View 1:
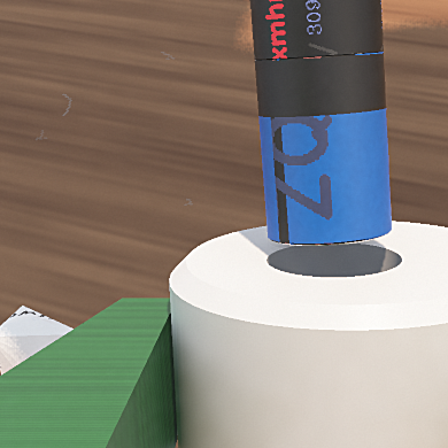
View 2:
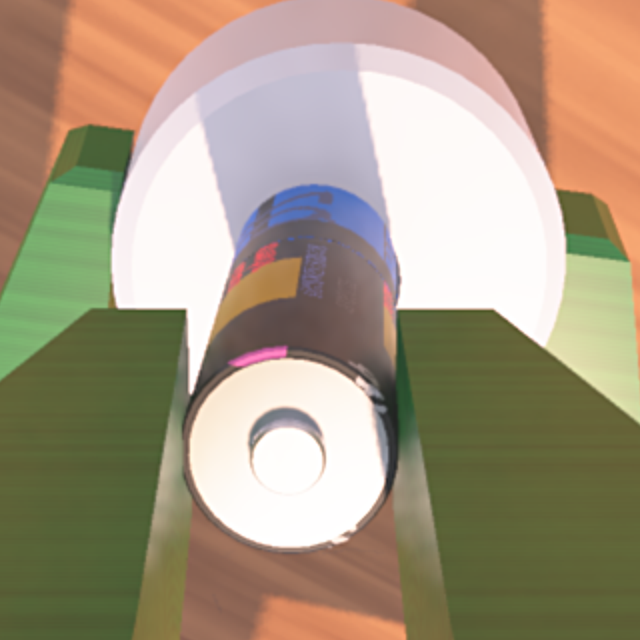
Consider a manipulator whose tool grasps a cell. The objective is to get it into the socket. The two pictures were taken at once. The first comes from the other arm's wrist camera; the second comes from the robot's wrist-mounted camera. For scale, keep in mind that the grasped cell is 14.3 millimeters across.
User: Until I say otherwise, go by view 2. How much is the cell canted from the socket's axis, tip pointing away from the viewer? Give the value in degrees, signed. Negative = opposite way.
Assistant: 5

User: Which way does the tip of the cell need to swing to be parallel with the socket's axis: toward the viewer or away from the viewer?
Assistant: toward

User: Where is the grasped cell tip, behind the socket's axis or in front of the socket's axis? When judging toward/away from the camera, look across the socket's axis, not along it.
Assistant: in front

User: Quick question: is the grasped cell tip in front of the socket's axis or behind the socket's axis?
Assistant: in front
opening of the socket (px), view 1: (334, 259)
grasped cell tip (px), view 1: (329, 235)
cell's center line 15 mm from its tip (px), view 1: (321, 102)
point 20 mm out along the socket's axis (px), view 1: (333, 78)
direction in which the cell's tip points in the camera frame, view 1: [0.06, 0.97, 0.25]
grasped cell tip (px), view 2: (315, 262)
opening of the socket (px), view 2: (316, 282)
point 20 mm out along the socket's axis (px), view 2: (319, 364)
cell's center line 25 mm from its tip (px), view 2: (304, 342)
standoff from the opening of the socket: 2.1 mm
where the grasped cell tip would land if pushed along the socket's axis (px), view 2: (315, 254)
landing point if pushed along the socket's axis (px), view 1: (329, 253)
